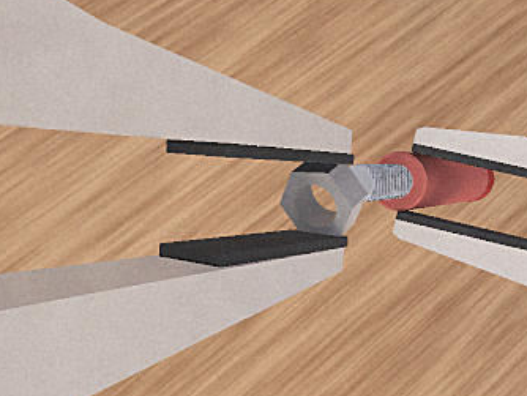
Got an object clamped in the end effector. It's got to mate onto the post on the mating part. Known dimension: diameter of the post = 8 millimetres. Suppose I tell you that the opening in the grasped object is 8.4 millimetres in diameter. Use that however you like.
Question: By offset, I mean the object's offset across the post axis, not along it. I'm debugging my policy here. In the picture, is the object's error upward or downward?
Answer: Downward
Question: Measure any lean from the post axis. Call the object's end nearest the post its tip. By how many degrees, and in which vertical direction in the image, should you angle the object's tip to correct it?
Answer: 22° down
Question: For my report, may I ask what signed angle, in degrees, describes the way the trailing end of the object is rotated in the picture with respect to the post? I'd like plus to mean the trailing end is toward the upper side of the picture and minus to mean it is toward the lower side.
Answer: -22°
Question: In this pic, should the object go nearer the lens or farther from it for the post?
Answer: Farther
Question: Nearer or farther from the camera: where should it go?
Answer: farther
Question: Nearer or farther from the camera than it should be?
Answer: nearer
